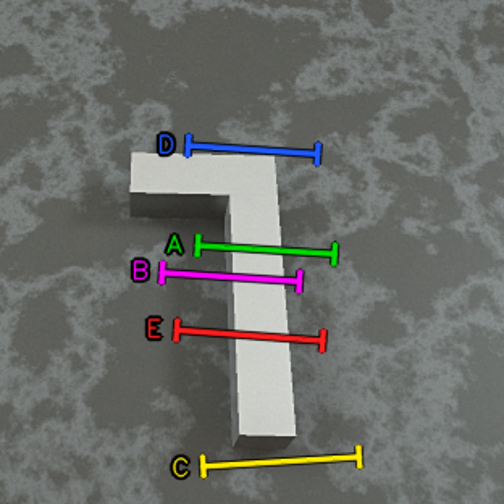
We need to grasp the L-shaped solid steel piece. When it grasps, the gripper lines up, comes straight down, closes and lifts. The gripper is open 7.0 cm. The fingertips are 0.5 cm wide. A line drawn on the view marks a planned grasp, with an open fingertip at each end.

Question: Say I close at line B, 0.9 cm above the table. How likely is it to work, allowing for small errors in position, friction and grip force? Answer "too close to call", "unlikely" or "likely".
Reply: likely
